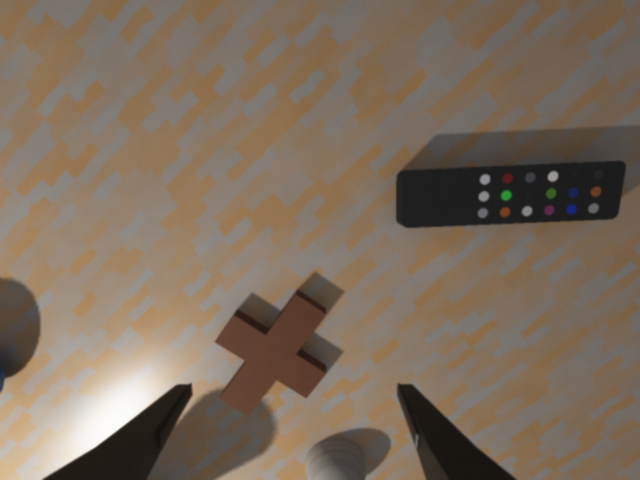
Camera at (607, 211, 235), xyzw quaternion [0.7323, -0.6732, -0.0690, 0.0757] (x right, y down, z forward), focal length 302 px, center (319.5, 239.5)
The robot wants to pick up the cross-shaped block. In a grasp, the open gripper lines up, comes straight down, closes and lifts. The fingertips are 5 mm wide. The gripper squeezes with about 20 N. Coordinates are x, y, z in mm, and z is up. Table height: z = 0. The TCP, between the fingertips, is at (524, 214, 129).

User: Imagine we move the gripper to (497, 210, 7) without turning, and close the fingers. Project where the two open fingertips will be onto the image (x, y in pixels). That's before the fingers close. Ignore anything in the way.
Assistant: (260, 314) and (360, 314)

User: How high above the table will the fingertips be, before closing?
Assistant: 7 mm

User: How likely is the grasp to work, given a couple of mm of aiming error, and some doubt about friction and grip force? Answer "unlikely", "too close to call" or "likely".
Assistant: too close to call
